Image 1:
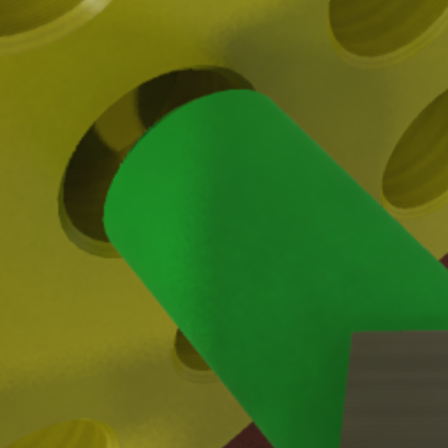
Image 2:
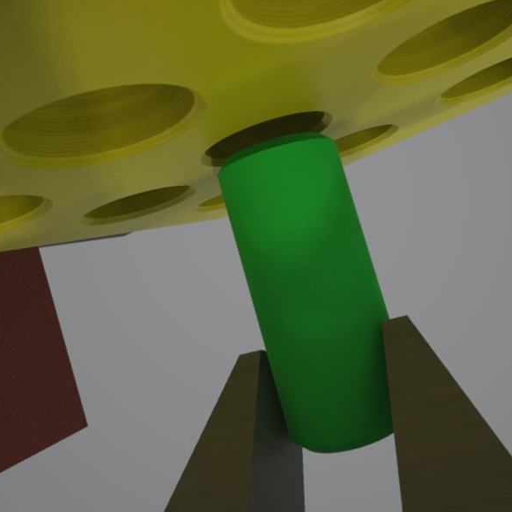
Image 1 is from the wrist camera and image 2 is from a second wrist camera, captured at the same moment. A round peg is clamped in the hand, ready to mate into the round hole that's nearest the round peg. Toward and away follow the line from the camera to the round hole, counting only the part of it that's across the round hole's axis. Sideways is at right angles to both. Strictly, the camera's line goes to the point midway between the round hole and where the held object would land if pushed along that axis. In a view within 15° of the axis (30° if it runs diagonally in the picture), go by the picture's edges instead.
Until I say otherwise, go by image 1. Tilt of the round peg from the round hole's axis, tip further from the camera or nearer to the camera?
Nearer
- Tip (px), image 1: (189, 166)
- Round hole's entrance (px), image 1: (166, 165)
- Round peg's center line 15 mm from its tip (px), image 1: (265, 249)
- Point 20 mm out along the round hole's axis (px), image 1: (267, 273)
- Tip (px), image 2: (273, 150)
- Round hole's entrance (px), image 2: (267, 140)
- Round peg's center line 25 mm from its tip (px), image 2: (309, 271)
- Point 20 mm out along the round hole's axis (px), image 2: (300, 237)
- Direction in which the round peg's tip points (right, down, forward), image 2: [-0.28, -0.95, 0.11]
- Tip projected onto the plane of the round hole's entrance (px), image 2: (270, 142)
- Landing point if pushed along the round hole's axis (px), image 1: (180, 157)

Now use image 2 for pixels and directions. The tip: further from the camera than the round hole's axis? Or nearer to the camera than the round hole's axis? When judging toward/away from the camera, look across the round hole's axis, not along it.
Further

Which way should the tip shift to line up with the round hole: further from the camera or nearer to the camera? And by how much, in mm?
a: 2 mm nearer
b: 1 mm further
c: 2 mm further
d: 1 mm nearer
a
